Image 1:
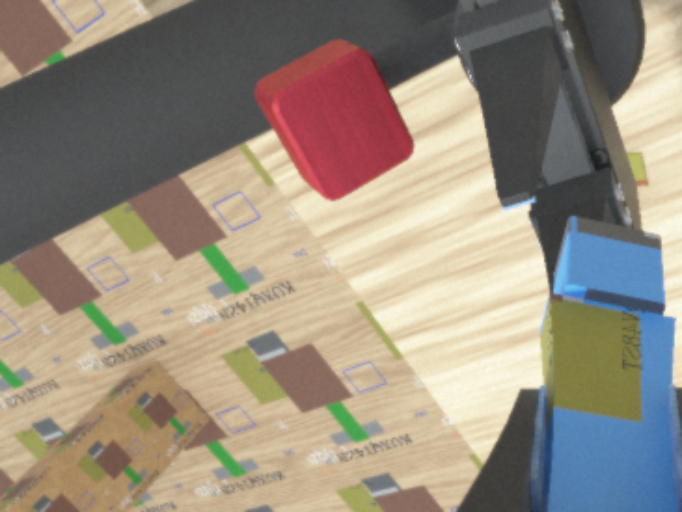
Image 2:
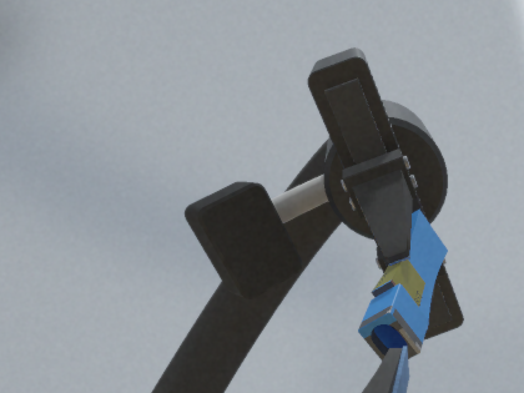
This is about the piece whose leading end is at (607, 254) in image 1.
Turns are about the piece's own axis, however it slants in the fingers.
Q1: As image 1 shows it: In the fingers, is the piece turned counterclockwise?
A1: no
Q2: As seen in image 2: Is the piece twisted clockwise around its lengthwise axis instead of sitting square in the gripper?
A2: no
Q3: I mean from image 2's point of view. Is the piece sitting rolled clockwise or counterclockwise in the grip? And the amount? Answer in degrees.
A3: counterclockwise, 14°
